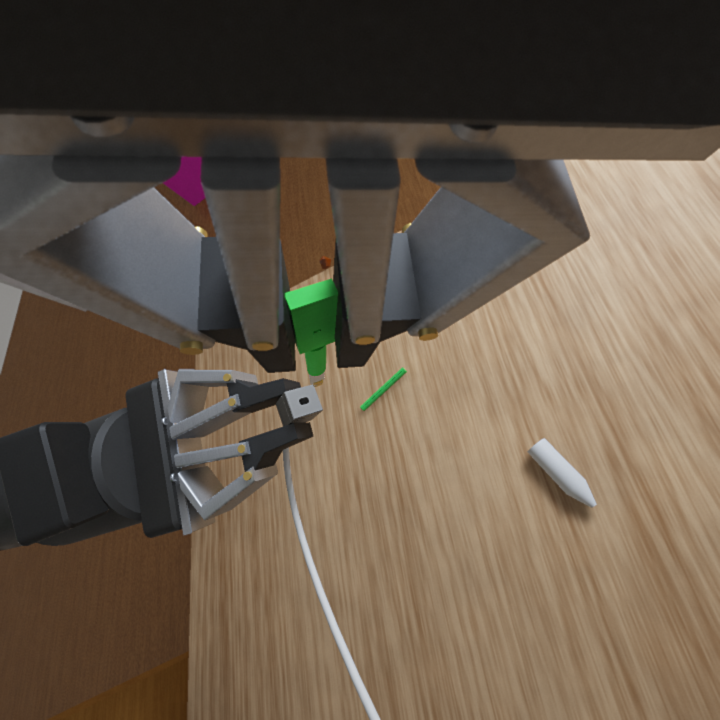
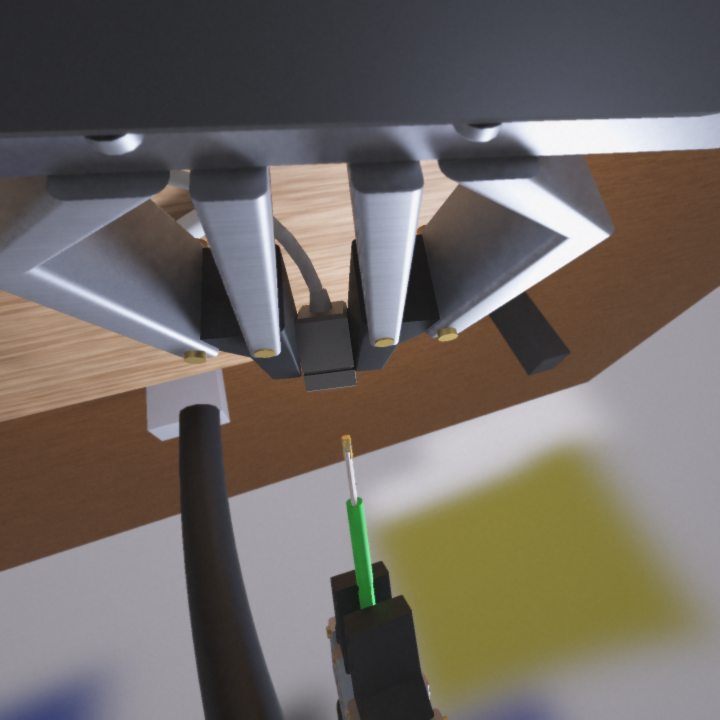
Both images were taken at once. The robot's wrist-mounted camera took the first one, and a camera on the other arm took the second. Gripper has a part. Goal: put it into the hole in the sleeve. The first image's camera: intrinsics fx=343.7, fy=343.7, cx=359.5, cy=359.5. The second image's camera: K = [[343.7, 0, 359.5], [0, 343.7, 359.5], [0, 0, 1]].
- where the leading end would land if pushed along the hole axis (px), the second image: x=335, y=376
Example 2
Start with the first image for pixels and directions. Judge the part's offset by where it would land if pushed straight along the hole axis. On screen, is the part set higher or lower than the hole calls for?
higher
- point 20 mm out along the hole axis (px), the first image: x=315, y=389
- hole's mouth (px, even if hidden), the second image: x=332, y=376
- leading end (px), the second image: x=345, y=437
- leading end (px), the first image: x=317, y=383
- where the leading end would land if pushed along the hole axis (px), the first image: x=303, y=399
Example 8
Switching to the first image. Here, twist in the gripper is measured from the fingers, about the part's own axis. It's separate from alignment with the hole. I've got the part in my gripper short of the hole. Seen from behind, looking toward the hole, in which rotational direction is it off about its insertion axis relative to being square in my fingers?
Counter-clockwise
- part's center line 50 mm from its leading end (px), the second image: x=362, y=565
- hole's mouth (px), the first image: x=304, y=401
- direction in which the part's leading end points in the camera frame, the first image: [-0.10, 0.31, 0.95]
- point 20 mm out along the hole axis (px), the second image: x=340, y=425
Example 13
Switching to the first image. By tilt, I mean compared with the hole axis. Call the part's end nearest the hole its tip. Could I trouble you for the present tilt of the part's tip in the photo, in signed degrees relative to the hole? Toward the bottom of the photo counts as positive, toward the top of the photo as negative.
-8°
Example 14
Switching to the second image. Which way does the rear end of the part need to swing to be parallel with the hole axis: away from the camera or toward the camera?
away
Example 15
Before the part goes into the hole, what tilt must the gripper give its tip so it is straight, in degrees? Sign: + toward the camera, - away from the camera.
+20°
